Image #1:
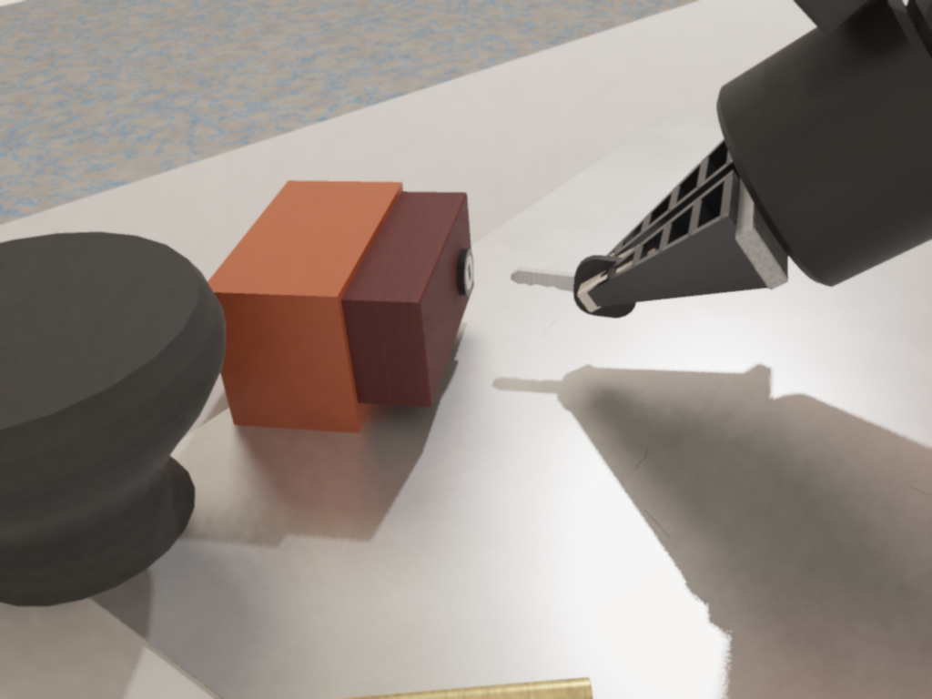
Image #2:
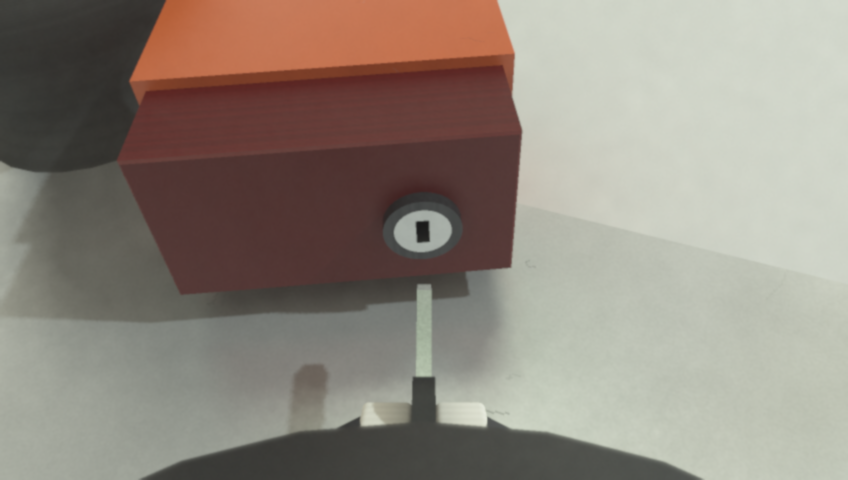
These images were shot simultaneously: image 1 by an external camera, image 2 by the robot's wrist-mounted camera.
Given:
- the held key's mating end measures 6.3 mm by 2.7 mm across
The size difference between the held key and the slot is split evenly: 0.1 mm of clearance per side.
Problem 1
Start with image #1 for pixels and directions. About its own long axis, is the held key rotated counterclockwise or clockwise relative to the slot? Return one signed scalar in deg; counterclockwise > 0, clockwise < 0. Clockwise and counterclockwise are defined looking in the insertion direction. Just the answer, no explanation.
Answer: -2
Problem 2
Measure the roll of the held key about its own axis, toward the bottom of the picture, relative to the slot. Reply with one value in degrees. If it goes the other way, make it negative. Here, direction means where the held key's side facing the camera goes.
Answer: -2
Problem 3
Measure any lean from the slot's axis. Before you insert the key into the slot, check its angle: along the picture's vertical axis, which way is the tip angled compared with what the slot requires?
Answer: Up
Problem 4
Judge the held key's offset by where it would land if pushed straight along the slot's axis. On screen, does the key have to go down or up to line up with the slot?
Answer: Up
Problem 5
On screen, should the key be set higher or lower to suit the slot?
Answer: higher
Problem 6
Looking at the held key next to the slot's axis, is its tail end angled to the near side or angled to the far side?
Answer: near side
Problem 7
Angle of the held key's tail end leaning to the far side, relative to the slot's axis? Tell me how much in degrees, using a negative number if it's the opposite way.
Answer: -2
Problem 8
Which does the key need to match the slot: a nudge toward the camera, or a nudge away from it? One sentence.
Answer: It needs a nudge away from the camera.
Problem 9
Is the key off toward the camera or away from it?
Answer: toward
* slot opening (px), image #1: (469, 272)
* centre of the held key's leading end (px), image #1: (511, 275)
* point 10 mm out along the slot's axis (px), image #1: (496, 273)
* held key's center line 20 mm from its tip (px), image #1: (566, 282)
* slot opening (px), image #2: (422, 231)
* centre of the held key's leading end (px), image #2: (424, 287)
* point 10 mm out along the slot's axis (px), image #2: (426, 266)
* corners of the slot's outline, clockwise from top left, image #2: (415, 221), (429, 220), (430, 241), (416, 243)
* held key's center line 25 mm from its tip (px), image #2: (423, 403)
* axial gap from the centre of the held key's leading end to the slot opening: 15.4 mm
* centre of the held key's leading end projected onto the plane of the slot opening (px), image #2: (419, 232)
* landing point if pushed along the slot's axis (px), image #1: (468, 274)
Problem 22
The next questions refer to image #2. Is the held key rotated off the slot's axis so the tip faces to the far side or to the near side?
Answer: near side
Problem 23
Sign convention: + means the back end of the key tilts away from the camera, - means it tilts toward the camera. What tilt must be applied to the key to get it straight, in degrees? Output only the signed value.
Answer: -3
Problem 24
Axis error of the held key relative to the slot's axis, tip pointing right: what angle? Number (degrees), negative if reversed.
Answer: 5
